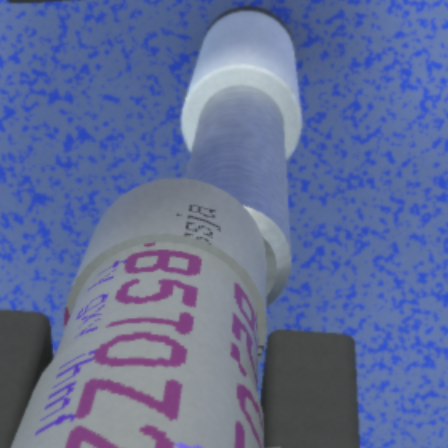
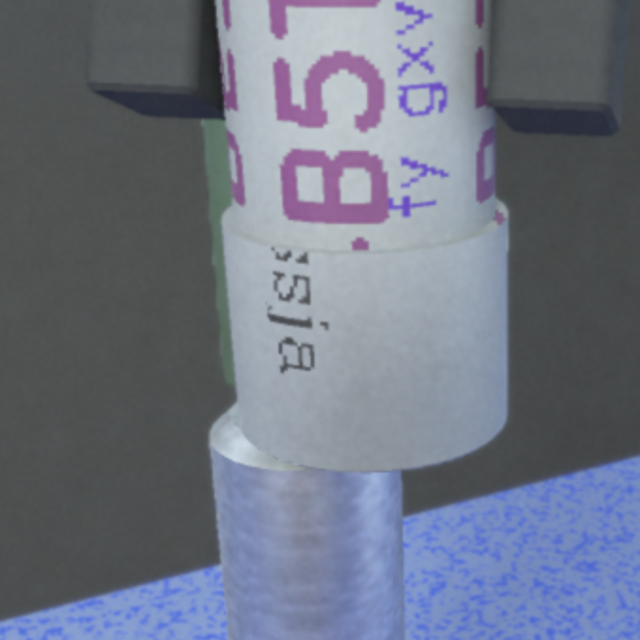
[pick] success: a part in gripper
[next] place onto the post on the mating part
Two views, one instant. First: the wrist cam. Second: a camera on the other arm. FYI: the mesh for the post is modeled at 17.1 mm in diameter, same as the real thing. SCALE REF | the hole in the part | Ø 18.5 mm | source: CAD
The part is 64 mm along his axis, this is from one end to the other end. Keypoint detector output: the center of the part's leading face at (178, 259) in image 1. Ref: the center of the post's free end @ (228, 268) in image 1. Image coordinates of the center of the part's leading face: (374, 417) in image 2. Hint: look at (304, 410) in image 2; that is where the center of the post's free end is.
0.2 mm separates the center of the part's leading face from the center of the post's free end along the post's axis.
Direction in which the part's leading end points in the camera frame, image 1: [-0.03, -0.27, 0.96]
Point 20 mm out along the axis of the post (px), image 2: (290, 190)
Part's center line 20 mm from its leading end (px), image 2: (364, 193)
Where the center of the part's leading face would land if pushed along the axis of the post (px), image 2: (374, 419)
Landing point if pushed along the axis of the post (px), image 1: (178, 259)

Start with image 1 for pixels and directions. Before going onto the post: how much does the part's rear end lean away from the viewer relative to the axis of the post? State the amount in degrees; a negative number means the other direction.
0

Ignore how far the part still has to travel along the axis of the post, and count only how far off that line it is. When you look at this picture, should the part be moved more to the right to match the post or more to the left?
right

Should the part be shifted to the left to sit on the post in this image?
No

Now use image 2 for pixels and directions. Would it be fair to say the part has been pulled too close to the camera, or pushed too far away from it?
pulled

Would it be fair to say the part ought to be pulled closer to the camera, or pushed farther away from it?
pushed
